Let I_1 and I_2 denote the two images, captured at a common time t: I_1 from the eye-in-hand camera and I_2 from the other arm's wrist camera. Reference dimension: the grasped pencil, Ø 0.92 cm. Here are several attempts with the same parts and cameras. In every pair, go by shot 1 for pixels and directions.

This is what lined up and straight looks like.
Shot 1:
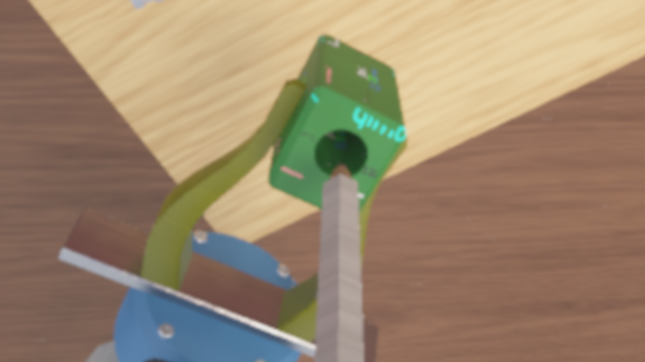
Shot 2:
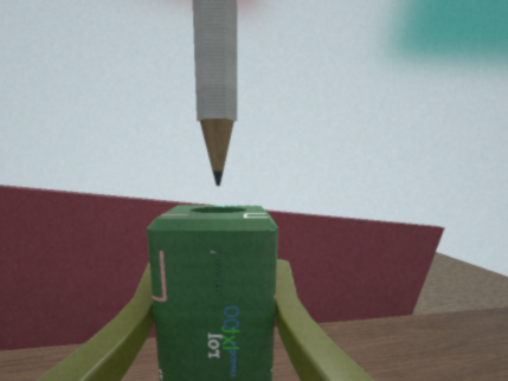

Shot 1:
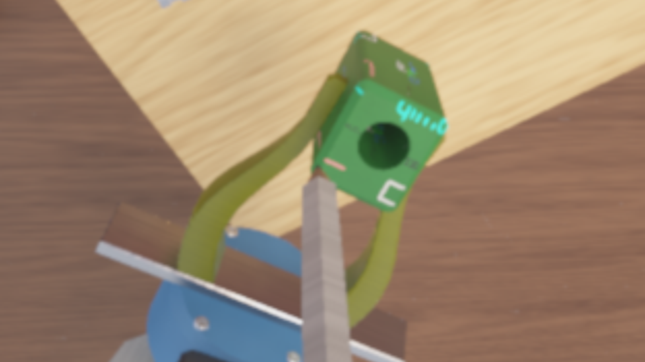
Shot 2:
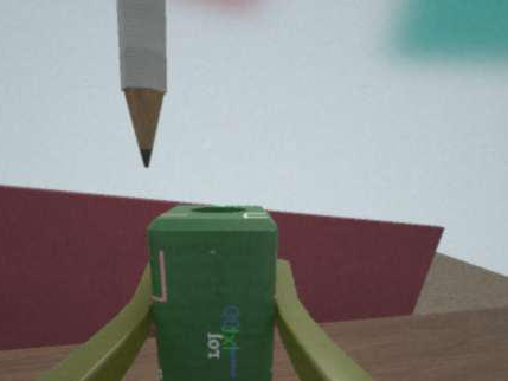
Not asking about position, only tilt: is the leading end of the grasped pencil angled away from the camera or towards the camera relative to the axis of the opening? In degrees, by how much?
0°
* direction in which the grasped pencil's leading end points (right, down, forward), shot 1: [-0.06, -0.51, 0.86]

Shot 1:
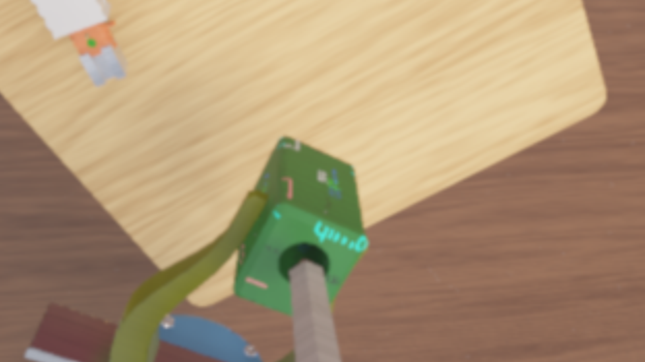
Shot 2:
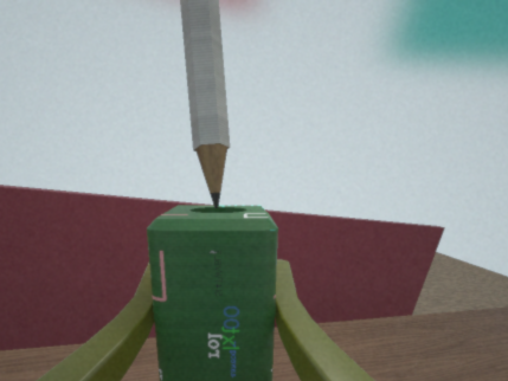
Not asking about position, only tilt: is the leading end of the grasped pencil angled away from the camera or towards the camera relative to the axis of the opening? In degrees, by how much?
14° away
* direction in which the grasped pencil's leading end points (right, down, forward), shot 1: [-0.11, -0.27, 0.96]

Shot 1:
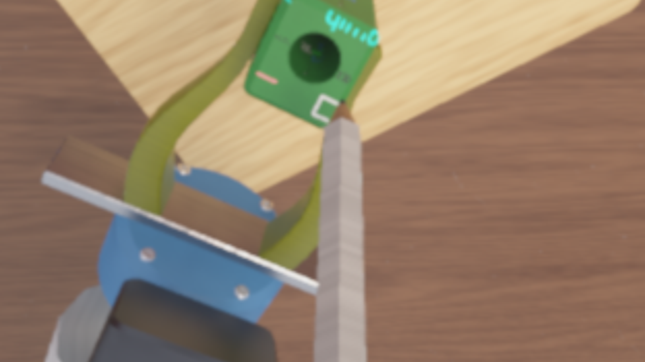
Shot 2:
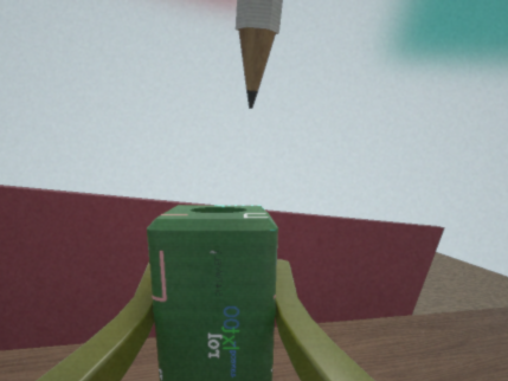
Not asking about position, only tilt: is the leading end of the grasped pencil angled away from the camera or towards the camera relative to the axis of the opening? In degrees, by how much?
10° towards
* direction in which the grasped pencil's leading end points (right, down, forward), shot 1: [-0.01, -0.67, 0.75]

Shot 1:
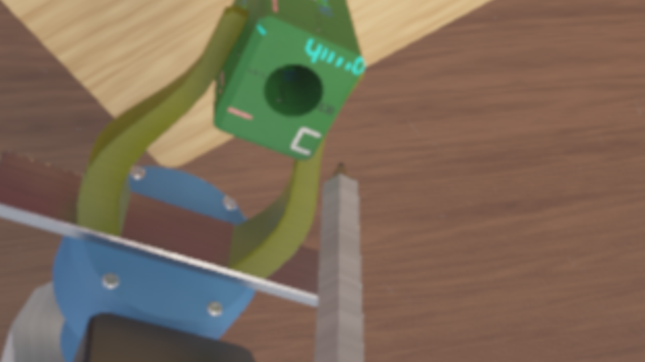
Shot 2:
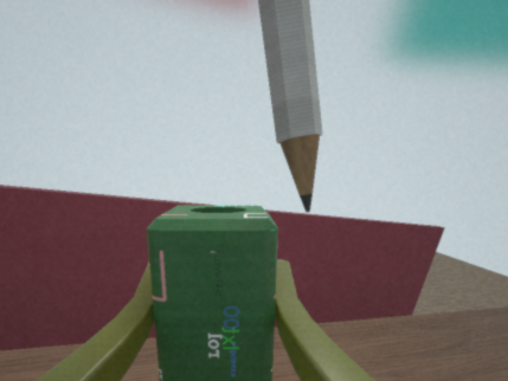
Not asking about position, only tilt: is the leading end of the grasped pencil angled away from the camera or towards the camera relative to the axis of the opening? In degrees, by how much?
9° away
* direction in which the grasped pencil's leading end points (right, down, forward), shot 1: [-0.01, -0.52, 0.85]
